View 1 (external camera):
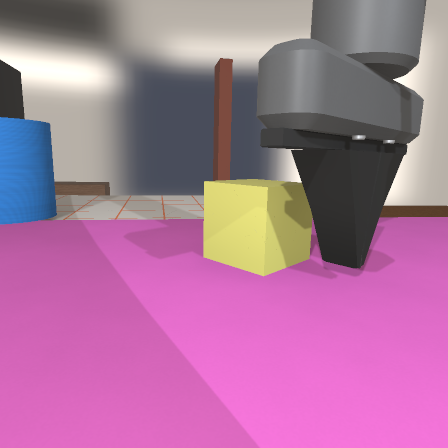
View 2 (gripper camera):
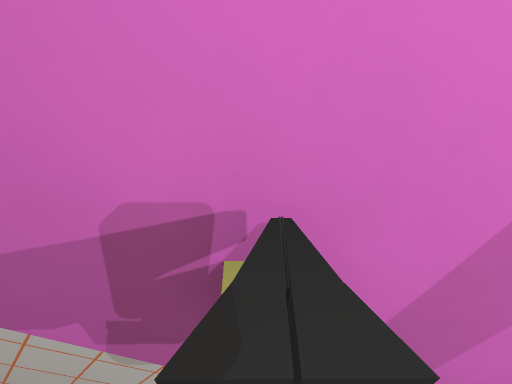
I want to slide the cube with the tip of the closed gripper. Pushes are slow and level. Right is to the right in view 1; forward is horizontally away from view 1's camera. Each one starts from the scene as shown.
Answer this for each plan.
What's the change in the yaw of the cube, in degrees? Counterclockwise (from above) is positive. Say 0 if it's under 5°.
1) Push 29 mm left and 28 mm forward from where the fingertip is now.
0
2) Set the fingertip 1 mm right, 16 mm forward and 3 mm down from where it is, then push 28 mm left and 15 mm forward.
0
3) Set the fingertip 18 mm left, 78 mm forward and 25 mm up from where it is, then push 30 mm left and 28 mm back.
27
